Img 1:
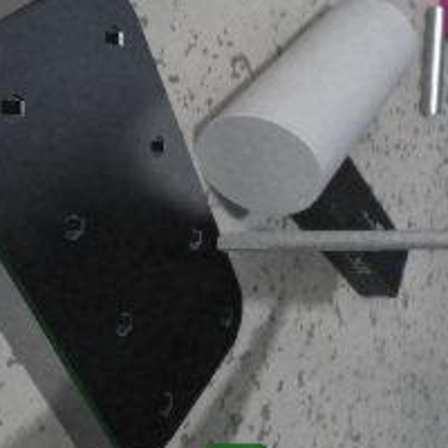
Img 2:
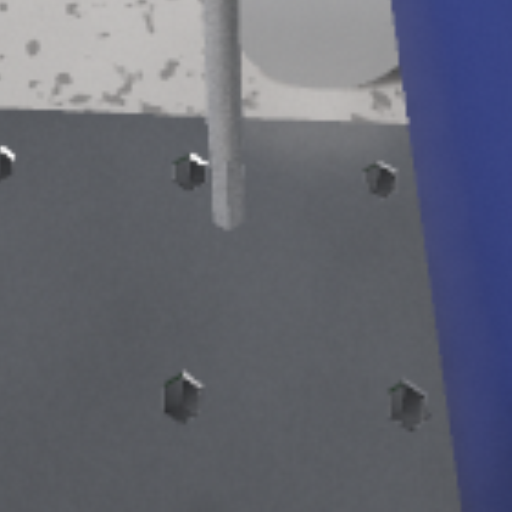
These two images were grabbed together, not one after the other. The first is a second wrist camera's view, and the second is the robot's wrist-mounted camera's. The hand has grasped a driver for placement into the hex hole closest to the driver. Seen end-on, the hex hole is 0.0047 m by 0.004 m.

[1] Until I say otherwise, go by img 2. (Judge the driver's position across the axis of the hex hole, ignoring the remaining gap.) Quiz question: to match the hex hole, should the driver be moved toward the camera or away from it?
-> Toward it
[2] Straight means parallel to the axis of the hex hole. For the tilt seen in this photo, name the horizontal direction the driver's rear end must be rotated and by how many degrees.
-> Right, 5°
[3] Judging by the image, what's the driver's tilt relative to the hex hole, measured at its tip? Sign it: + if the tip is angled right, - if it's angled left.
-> 5°
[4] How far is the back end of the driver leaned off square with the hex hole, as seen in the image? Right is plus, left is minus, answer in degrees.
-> -5°
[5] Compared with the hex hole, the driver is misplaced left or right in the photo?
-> Right
